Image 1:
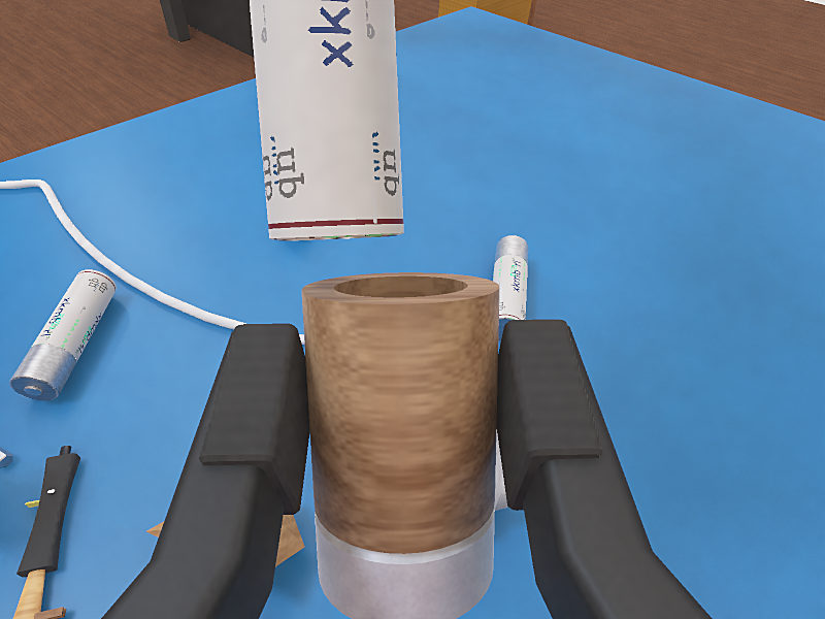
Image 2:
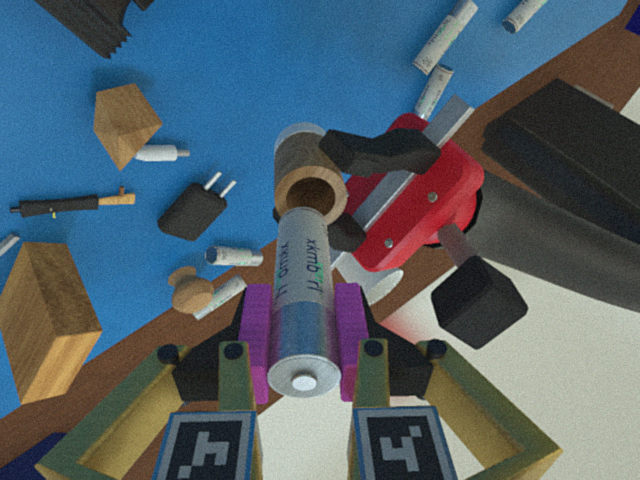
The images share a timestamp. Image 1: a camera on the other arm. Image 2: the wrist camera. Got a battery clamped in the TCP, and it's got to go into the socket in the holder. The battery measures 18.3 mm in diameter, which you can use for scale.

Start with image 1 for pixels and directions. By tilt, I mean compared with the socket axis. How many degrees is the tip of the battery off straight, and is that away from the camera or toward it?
3°, toward the camera

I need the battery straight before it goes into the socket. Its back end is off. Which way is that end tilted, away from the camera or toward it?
Away from the camera.

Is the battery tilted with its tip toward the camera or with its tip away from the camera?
It's tilted 3° with its tip toward the camera.

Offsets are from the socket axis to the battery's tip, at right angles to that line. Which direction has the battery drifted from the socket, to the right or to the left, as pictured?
It has drifted to the left.

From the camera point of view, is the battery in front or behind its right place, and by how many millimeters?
In front, 0.6 mm

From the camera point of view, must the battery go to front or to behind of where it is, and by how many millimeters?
To behind, 0.6 mm
